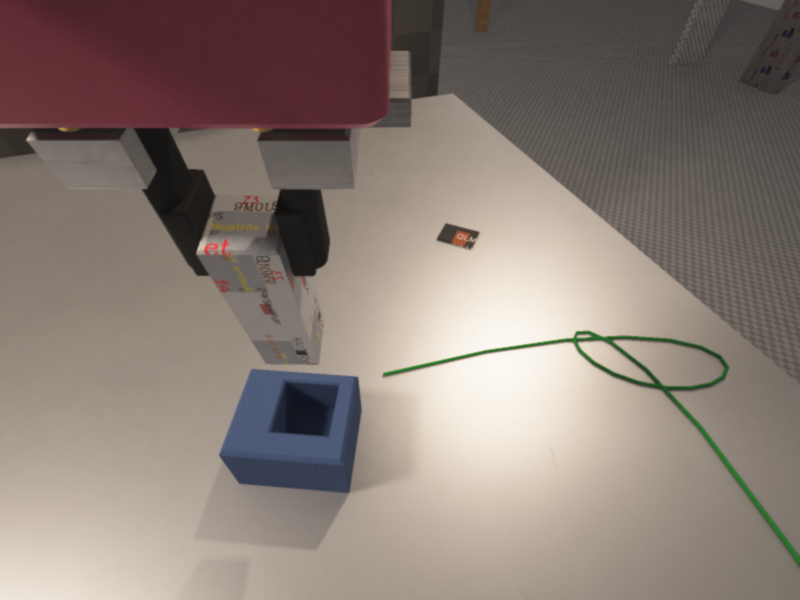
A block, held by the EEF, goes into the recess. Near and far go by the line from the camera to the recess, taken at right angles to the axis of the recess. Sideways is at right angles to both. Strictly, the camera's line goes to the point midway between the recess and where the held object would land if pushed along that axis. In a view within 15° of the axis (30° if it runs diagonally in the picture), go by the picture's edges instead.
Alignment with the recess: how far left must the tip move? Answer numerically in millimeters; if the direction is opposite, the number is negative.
3.7
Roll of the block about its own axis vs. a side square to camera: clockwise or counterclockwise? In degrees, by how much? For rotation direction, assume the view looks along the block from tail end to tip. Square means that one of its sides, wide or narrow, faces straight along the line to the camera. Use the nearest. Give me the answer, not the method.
clockwise, 27.4°
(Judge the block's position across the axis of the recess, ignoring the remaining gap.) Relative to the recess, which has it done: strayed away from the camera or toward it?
toward
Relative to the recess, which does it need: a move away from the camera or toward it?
away
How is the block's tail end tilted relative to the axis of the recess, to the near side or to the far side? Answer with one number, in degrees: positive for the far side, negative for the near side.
-11.1
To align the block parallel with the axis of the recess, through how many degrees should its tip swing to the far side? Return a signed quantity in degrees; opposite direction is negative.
-11.1
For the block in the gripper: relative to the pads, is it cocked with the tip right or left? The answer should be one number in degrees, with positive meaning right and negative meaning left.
-0.9
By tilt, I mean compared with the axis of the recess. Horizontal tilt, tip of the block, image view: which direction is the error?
Right
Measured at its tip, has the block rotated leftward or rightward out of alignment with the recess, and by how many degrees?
Rightward, 4.0°
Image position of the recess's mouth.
(306, 406)
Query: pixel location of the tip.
(296, 341)
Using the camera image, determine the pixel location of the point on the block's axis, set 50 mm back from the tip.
(265, 270)
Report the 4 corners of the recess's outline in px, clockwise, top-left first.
(285, 380), (339, 384), (328, 435), (270, 431)
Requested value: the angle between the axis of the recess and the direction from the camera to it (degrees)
31.2°
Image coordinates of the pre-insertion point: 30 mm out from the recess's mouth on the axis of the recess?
(296, 373)
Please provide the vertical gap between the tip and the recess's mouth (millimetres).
53.7 mm
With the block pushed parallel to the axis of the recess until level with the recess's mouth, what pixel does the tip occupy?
(314, 407)
